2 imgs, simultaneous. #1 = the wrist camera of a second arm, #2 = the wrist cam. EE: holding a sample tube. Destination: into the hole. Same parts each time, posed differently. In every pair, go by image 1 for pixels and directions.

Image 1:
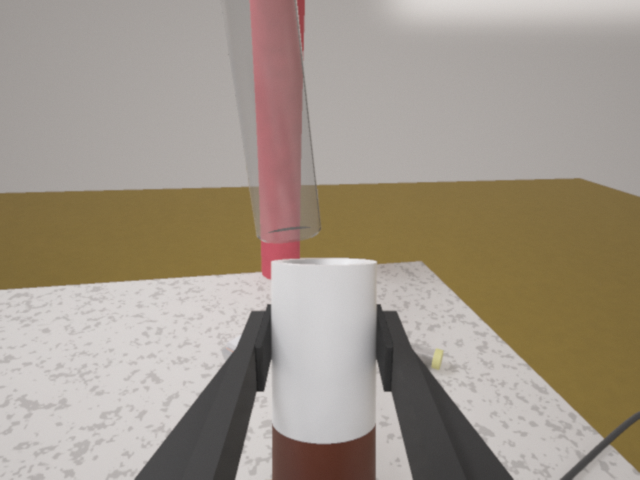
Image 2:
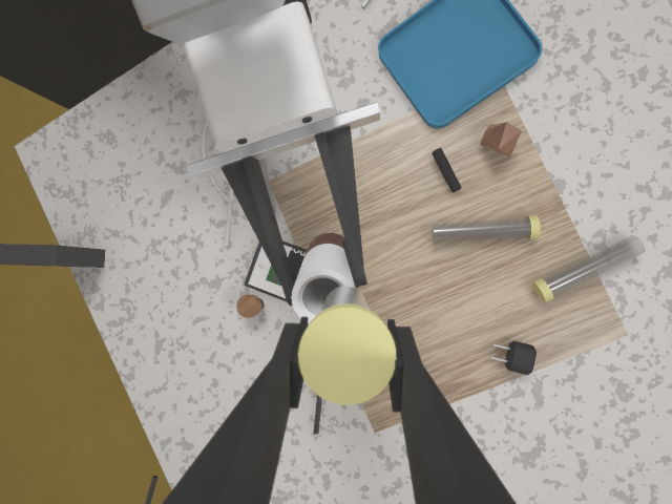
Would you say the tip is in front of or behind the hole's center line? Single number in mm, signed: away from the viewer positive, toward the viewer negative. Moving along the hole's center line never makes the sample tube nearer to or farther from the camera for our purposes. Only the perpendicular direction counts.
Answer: 4.2

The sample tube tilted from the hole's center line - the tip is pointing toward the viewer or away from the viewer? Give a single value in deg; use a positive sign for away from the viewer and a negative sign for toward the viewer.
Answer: 15

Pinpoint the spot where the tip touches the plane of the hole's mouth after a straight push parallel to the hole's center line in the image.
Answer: (289, 260)

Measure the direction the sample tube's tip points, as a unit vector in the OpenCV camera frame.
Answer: [0.10, 0.95, 0.29]

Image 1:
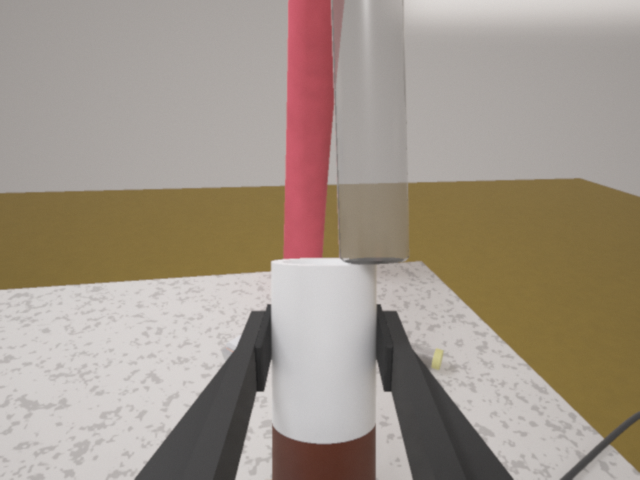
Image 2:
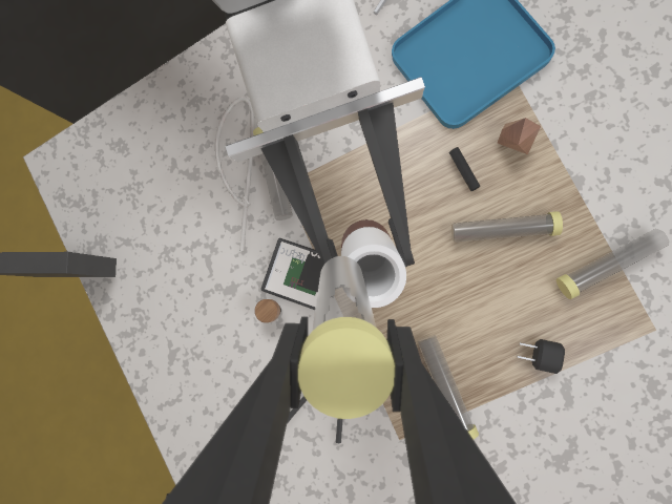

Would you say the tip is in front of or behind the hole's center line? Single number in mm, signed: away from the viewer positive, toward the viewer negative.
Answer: -4.3

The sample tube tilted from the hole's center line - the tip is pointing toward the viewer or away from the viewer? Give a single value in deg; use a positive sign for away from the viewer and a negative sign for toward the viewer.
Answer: 3

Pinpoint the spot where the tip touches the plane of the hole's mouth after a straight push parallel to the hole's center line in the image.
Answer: (374, 262)

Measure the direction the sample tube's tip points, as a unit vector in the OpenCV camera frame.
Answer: [0.03, 1.00, 0.07]

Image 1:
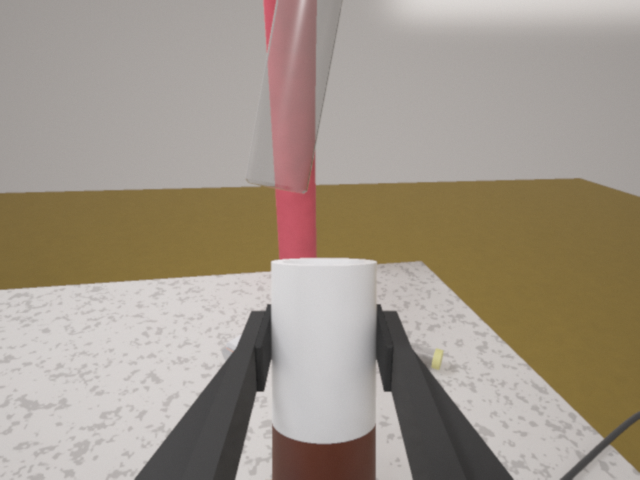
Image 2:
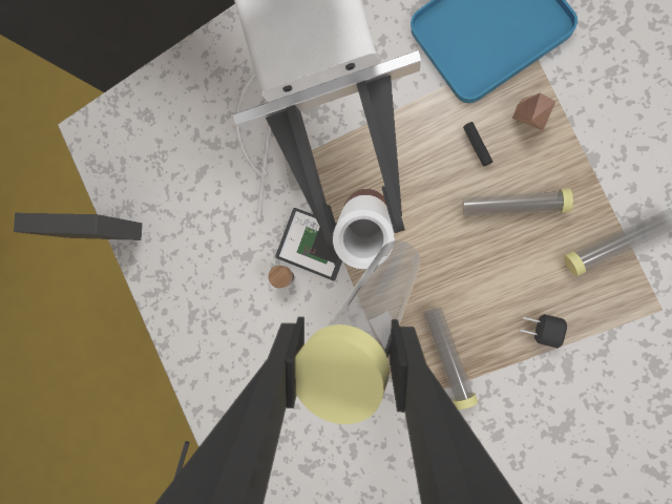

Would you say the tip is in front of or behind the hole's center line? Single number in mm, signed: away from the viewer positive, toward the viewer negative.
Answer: 9.4

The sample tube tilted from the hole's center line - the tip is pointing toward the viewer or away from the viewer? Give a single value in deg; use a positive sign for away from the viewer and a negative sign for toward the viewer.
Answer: 4

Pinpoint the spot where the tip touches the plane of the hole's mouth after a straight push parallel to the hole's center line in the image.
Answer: (276, 259)

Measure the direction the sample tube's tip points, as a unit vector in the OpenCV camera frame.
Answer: [-0.19, 0.98, 0.08]
